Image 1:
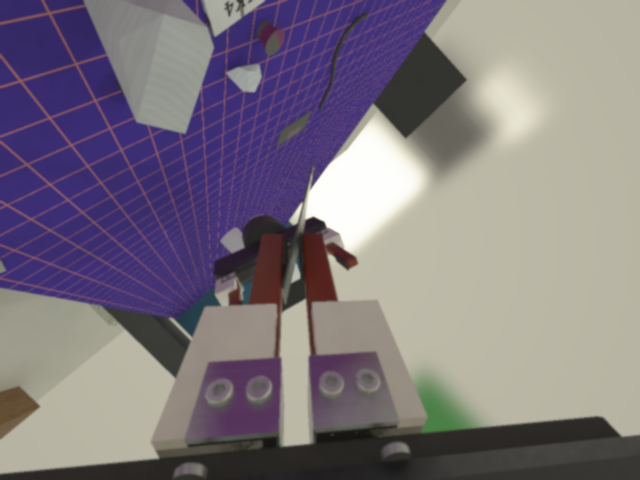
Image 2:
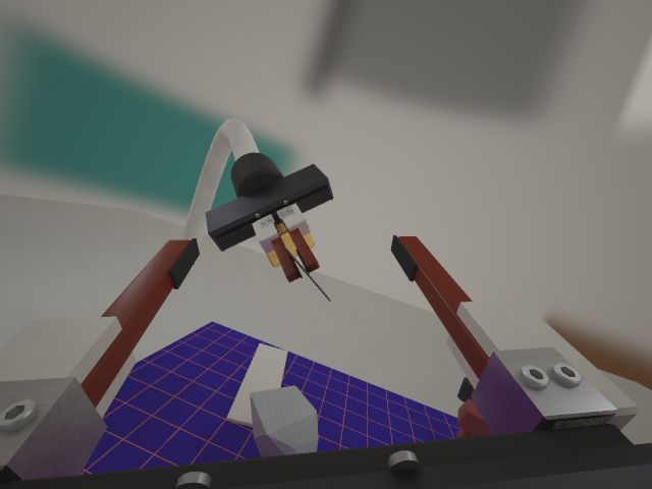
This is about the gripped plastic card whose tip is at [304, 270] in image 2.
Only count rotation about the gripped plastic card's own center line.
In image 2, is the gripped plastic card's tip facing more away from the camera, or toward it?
toward
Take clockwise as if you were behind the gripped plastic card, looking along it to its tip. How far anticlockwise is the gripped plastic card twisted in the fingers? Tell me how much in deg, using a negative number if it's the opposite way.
-14
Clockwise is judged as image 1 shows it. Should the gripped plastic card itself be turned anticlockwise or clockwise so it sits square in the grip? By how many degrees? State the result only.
anticlockwise, 14°
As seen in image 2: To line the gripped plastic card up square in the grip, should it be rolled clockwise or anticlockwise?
clockwise
